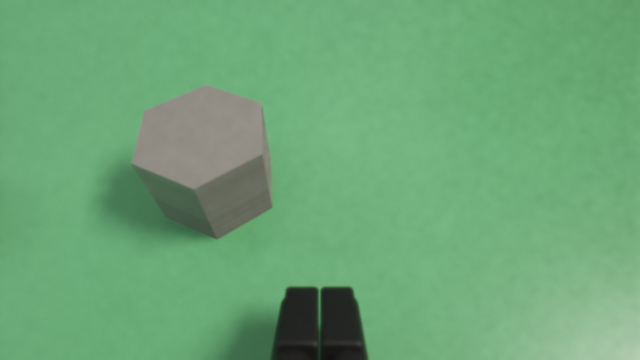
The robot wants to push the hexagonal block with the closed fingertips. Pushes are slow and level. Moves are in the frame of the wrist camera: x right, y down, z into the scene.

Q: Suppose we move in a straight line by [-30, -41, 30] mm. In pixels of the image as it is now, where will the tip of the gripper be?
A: [232, 167]

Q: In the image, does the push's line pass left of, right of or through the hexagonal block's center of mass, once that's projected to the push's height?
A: Right of it

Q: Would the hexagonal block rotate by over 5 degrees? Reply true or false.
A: true

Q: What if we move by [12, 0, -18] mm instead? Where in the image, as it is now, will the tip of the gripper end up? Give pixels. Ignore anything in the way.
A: [374, 350]

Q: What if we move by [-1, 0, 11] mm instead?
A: [315, 306]

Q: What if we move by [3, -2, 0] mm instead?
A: [329, 313]
